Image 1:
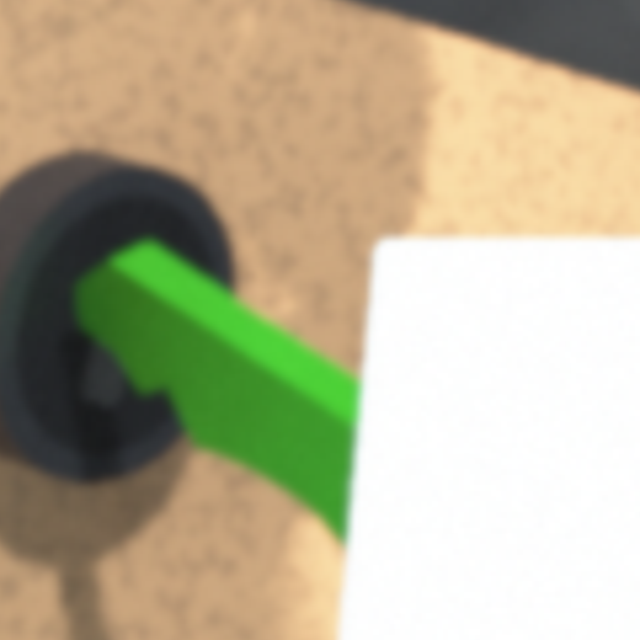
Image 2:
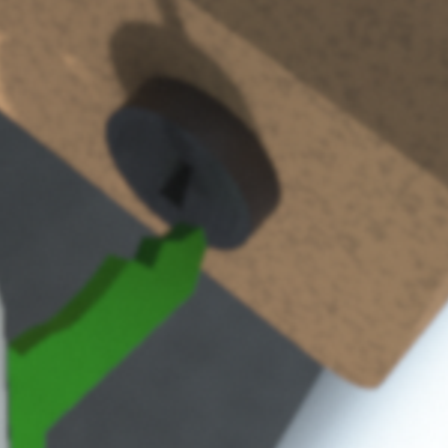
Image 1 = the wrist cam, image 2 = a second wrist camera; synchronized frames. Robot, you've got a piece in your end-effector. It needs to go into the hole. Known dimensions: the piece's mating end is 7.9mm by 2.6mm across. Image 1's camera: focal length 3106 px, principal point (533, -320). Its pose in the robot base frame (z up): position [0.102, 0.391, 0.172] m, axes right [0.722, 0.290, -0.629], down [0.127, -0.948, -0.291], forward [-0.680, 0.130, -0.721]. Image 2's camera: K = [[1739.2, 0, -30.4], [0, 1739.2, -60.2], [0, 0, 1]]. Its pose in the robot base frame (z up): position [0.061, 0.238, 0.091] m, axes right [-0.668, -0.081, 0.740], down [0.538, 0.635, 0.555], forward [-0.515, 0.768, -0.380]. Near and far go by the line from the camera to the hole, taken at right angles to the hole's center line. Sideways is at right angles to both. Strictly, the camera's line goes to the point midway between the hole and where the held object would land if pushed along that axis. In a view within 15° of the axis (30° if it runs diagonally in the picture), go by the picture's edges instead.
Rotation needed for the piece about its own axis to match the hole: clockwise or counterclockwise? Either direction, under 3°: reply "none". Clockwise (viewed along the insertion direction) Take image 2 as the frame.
clockwise
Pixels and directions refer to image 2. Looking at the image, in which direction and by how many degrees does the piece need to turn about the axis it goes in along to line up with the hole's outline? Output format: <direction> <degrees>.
clockwise 33
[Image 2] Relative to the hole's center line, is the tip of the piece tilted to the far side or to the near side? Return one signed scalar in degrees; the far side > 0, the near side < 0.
11
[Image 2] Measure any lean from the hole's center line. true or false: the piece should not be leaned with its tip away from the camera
true
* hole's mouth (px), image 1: (119, 324)
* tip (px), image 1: (98, 294)
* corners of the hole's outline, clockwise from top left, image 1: (120, 244), (158, 252), (118, 404), (78, 397)
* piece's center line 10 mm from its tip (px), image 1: (217, 375)
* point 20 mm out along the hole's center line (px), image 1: (384, 408)
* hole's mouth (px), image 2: (175, 180)
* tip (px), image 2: (193, 235)
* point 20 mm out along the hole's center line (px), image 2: (33, 327)
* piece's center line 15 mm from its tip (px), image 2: (91, 327)
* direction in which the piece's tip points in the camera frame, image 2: [0.67, -0.43, 0.61]
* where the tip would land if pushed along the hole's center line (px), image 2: (210, 216)
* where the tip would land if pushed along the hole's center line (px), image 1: (66, 284)
